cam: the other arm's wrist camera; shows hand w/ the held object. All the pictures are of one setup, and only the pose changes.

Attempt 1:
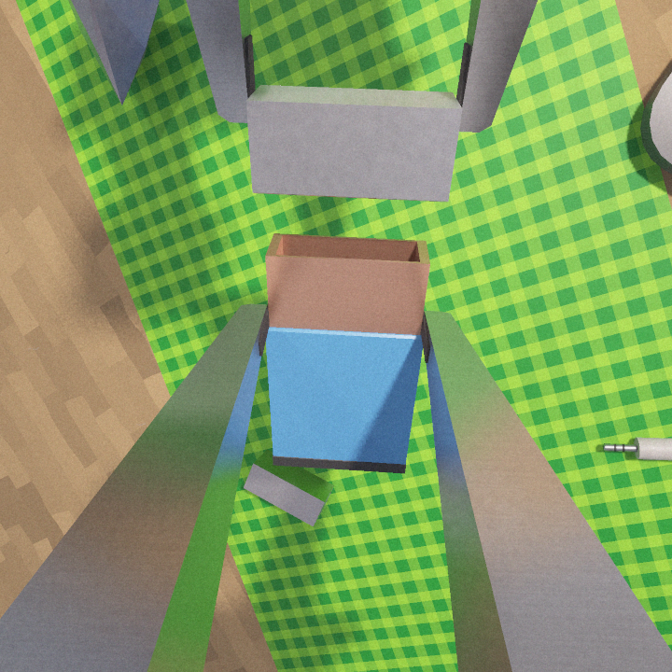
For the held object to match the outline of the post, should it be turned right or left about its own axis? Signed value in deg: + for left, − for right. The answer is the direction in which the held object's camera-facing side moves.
0
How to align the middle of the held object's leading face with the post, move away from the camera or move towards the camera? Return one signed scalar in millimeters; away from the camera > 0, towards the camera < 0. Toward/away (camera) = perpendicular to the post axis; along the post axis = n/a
0.0
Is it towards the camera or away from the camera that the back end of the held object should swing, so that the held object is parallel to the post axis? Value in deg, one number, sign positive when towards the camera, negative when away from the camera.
0
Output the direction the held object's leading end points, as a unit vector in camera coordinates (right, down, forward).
[-0.02, 0.82, 0.58]

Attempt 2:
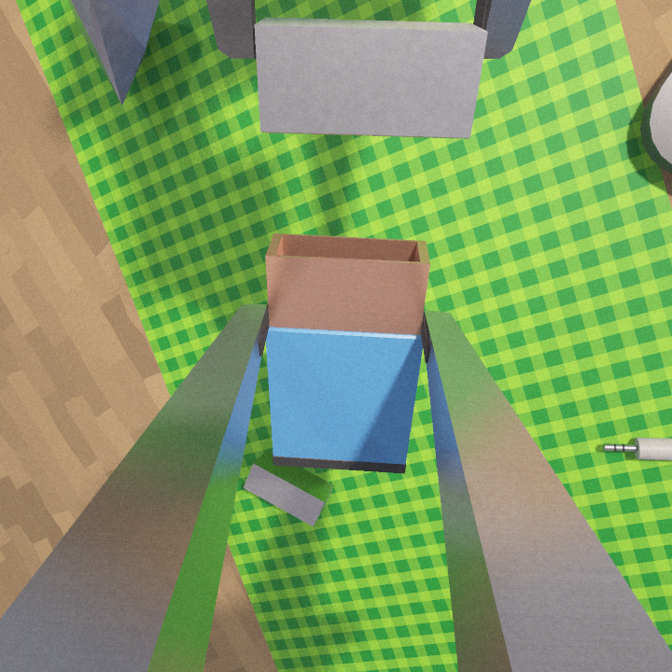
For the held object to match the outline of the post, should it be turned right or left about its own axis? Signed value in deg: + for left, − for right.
2
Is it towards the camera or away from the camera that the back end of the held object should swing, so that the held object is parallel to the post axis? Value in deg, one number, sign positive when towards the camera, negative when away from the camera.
0
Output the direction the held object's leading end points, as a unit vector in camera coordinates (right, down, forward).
[-0.02, 0.82, 0.58]

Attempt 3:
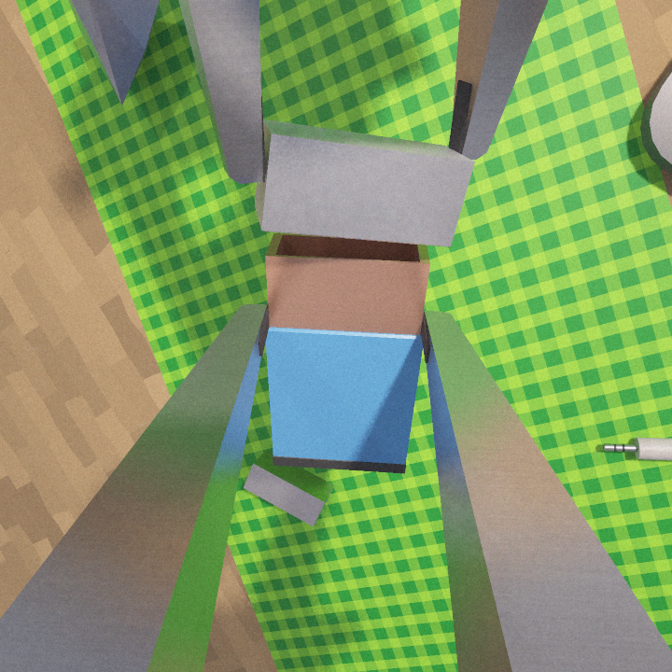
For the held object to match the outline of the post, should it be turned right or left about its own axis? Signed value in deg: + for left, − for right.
16
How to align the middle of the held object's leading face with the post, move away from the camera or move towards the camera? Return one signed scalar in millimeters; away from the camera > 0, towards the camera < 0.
6.9
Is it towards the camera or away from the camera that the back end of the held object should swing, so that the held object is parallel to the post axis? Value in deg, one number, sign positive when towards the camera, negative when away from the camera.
6
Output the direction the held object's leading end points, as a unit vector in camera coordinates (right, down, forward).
[-0.17, 0.86, 0.48]

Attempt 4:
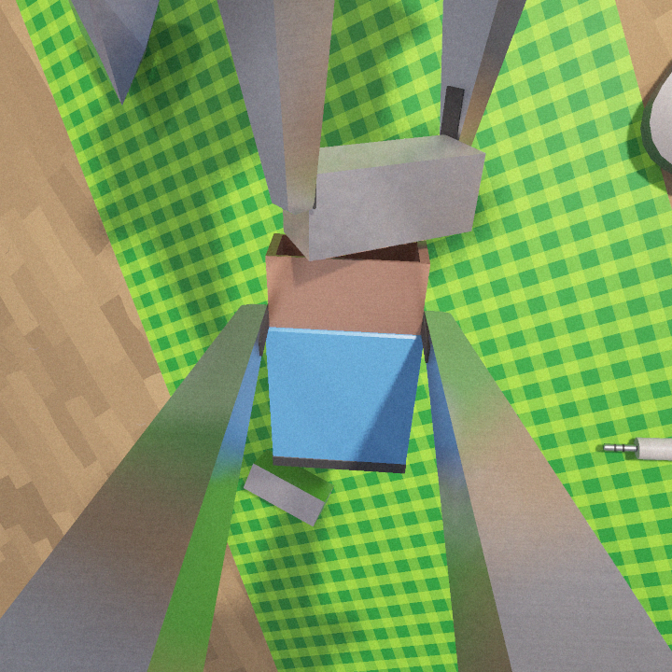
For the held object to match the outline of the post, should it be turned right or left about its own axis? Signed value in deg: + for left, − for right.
28
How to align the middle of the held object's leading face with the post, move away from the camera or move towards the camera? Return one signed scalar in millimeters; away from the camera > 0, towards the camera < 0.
0.3
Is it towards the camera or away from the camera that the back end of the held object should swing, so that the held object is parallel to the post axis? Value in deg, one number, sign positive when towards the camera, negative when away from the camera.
0
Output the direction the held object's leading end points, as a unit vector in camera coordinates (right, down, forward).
[-0.02, 0.82, 0.58]
